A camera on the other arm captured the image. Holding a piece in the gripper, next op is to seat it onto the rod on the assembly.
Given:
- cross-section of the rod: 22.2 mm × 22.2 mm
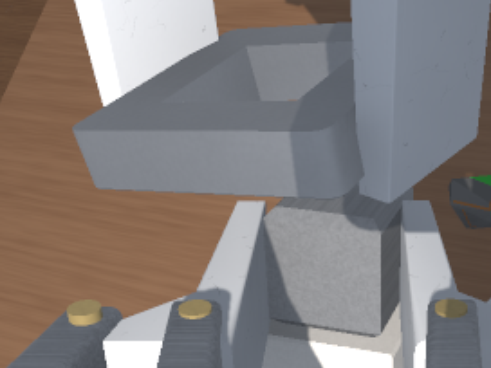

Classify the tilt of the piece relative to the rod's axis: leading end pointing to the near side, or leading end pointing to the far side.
Far side
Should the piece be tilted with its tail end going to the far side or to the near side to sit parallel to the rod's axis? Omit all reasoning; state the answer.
Far side
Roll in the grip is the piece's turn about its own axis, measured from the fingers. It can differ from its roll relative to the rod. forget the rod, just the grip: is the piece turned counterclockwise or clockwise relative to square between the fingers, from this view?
counterclockwise
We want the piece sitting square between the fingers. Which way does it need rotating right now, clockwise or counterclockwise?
It needs rotating clockwise, by 10.3°.
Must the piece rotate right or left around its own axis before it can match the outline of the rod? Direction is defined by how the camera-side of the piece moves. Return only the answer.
Right
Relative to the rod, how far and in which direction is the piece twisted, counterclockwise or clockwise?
It's twisted 9.4° clockwise.
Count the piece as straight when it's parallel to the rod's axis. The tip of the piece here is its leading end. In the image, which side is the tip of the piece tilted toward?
Right
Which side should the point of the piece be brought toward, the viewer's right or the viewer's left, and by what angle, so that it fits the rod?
The viewer's left, 11.3°
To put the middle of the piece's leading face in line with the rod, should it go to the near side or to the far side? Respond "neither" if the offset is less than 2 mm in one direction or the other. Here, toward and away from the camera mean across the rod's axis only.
Far side
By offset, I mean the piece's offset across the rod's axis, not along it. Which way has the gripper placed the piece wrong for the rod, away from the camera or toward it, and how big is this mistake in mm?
Toward the camera, 17.1 mm.
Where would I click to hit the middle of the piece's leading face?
(284, 129)
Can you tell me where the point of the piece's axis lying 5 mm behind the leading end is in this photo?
(276, 99)
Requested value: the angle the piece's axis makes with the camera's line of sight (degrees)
70.2°
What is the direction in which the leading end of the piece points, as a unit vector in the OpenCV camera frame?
[0.19, 0.82, 0.54]
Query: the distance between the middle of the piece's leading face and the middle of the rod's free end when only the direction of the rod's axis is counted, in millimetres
17.7 mm
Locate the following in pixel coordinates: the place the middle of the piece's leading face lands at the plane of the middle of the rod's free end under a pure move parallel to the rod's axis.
(289, 233)
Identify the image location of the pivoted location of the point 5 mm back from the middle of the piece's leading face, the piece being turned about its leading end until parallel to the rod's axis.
(282, 98)
